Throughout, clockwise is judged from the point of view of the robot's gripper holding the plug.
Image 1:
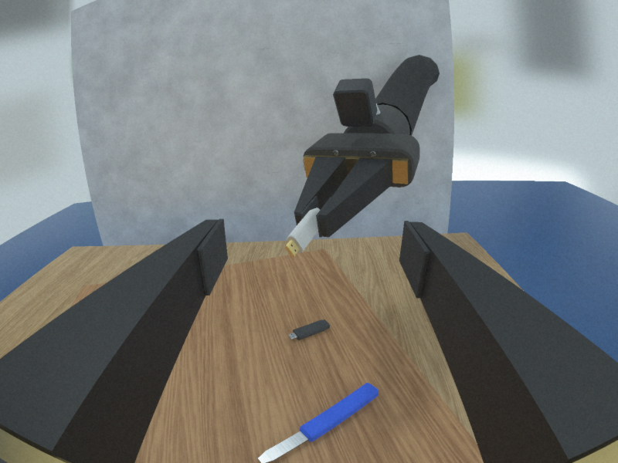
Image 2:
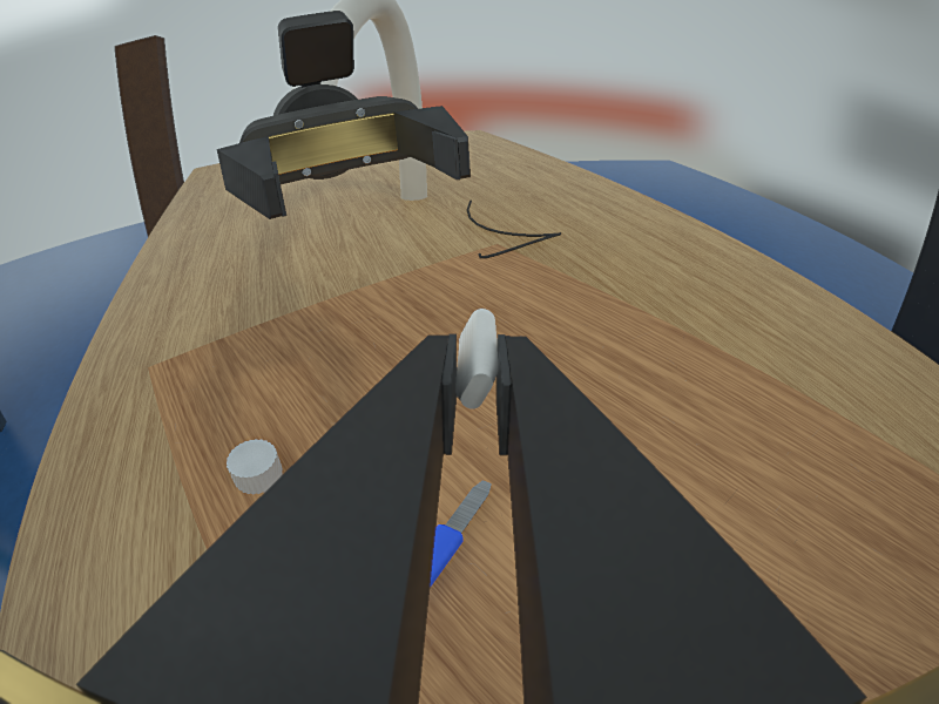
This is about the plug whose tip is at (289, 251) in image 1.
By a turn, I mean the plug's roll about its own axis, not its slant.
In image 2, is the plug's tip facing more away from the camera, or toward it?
Away

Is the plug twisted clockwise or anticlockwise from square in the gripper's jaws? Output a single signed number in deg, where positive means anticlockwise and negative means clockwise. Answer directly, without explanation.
-27
